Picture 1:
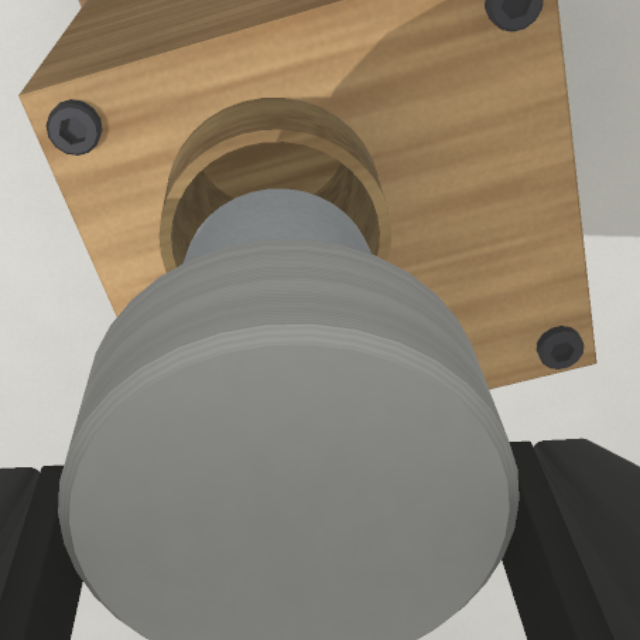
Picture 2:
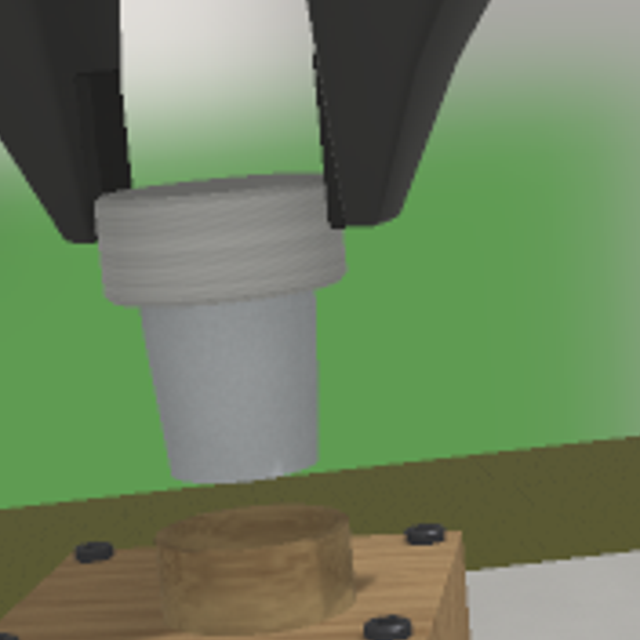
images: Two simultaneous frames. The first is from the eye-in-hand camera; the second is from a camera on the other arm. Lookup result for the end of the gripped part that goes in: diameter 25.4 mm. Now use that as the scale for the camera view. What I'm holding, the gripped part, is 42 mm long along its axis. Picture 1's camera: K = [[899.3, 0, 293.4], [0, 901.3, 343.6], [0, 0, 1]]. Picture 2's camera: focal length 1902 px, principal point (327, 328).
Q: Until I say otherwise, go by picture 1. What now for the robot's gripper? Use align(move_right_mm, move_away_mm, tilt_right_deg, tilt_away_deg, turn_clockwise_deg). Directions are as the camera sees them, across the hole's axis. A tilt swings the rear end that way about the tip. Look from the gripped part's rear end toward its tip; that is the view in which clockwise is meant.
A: align(-0.1, 0.2, 0, 1, 0)
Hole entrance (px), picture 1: (275, 242)
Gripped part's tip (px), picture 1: (278, 277)
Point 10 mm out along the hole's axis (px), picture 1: (277, 280)
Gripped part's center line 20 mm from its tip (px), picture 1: (283, 373)
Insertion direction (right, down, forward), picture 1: [-0.04, -0.54, 0.84]
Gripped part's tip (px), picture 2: (244, 465)
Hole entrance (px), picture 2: (251, 527)
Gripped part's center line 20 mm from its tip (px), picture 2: (230, 332)
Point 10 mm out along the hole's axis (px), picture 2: (245, 462)
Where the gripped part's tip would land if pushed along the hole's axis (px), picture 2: (250, 528)
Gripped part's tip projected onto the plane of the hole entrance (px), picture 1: (276, 241)
